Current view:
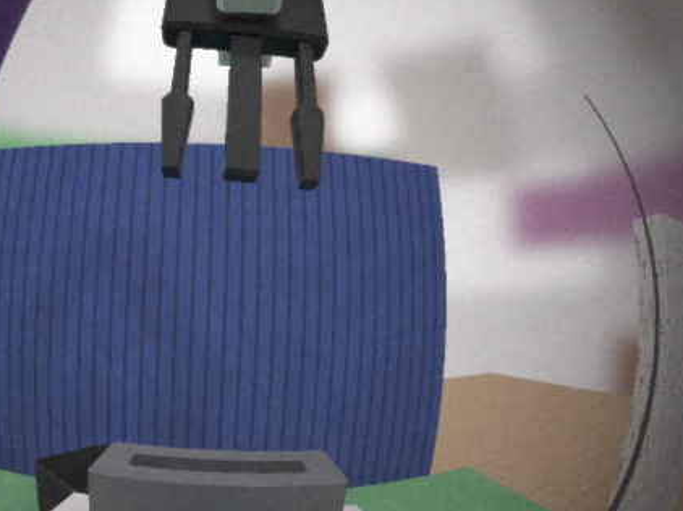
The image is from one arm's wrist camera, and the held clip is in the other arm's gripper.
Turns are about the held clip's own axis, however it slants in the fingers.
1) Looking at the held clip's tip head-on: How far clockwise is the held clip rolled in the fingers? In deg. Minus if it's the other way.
3
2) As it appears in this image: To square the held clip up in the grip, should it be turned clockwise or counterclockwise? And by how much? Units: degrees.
3 degrees counterclockwise
